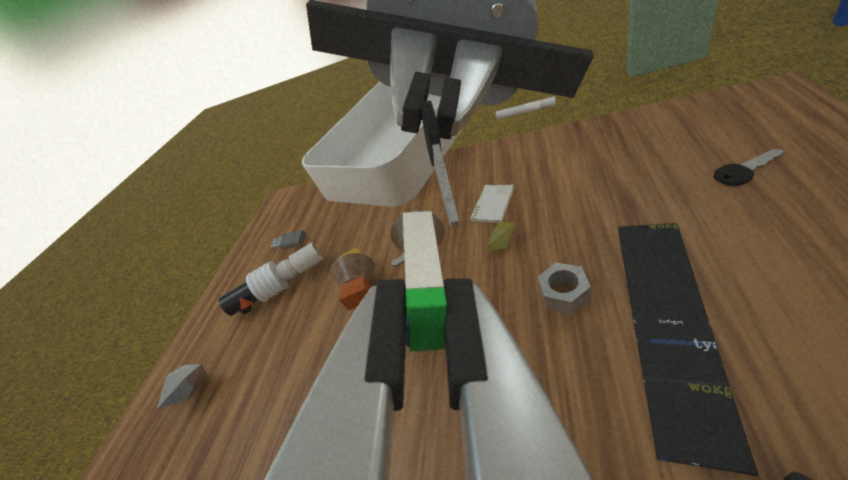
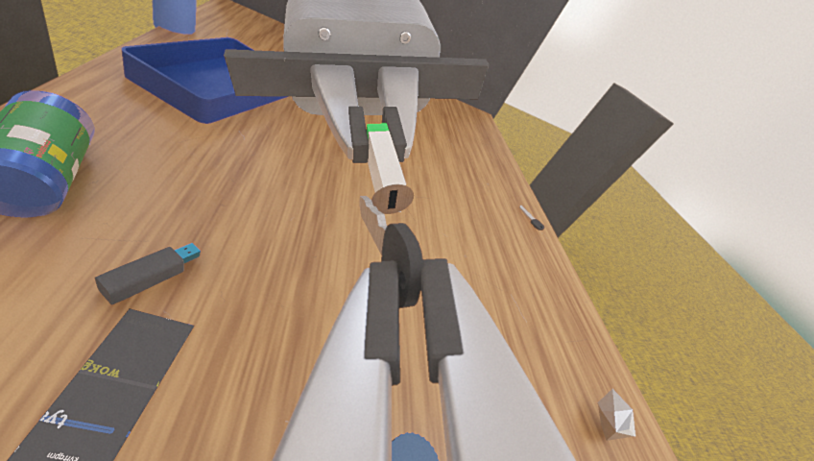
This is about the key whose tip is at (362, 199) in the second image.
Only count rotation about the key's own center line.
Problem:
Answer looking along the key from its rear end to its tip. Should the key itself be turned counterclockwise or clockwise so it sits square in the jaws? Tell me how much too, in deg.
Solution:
Counterclockwise, 11 deg
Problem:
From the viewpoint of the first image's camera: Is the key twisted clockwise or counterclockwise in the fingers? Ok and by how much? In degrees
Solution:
Counterclockwise, 11 deg
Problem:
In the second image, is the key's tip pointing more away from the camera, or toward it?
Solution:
Away
